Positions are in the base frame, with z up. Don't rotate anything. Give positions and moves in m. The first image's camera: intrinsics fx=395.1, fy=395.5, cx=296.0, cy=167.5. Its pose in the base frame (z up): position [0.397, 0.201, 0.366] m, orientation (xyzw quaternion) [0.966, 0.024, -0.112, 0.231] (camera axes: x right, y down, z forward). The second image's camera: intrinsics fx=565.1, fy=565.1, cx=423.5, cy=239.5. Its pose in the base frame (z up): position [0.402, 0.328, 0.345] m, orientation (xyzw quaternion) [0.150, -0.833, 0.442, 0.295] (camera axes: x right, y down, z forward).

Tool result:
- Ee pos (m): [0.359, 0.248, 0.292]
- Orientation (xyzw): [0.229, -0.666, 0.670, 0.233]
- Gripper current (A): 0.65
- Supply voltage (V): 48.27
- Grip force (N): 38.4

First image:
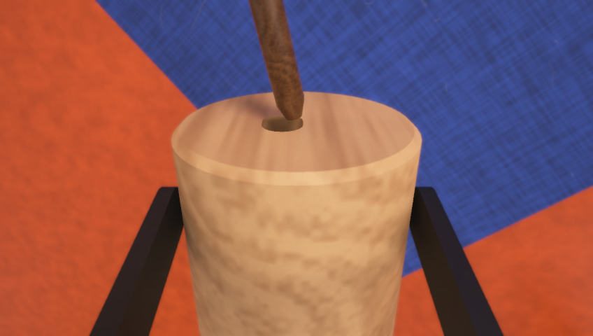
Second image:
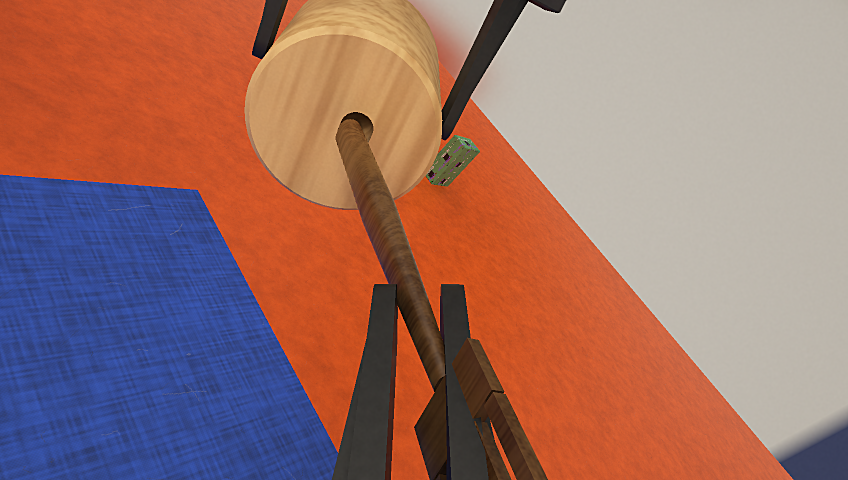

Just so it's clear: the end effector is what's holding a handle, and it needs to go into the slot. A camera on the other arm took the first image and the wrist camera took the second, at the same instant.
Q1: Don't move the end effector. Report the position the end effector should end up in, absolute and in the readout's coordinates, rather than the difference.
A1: [0.359, 0.248, 0.292]

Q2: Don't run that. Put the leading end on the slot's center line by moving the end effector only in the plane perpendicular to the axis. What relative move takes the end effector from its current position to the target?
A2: [-0.003, 0.000, 0.000]
